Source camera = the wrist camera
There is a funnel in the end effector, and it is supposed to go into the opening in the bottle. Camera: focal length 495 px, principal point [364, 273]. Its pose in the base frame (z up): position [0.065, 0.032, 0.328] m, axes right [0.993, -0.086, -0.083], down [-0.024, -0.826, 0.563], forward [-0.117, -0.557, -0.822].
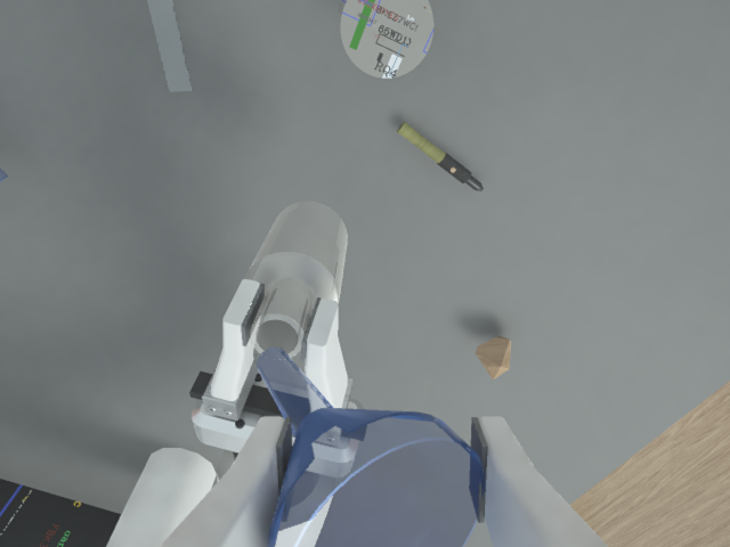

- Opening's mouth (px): [277, 337]
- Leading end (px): [272, 361]
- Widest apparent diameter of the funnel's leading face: 33 px
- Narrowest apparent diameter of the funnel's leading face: 26 px
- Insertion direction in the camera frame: [0.02, -0.44, 0.90]
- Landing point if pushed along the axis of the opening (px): [277, 344]
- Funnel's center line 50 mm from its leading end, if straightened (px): [238, 467]
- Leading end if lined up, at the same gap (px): [271, 354]
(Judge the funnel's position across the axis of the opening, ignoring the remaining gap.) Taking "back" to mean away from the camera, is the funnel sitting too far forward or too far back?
too far back
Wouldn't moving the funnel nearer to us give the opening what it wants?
Yes
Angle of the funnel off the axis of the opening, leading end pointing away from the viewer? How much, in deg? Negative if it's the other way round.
14
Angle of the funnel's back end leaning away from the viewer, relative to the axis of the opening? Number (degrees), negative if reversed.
-14
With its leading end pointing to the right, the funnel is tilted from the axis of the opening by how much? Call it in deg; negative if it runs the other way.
-28
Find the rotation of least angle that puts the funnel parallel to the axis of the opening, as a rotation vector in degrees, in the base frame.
[1, -30, 4]
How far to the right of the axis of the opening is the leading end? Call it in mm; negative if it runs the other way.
0.9
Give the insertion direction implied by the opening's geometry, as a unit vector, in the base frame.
[-0.07, -0.14, -0.99]
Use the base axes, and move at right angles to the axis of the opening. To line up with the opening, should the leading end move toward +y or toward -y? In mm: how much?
+y, 3.0 mm
